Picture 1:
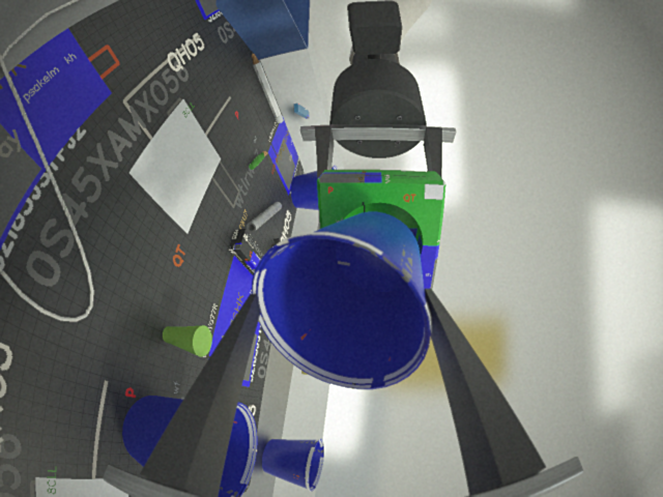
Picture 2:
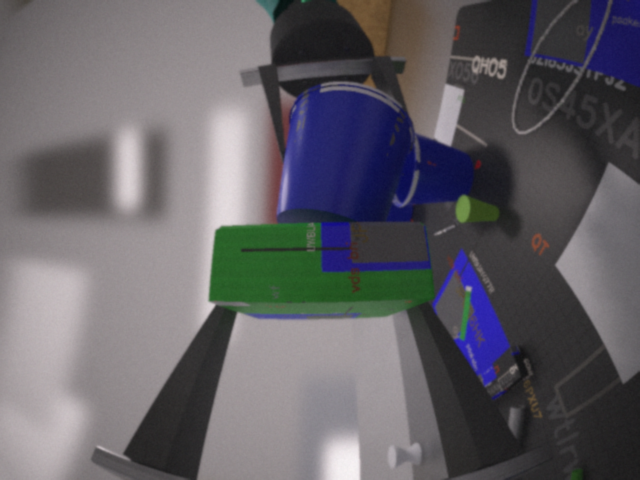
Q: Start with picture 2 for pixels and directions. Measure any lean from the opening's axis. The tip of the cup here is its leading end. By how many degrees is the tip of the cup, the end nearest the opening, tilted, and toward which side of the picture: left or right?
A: 14° to the left
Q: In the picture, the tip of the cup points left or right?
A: left
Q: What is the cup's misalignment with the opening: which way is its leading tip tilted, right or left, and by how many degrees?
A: Left, 14 degrees
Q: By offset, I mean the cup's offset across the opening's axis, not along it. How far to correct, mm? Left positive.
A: 2 mm
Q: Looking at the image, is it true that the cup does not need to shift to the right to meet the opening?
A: Yes
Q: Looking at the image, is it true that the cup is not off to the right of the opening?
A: No
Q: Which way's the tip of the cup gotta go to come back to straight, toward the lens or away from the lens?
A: Toward
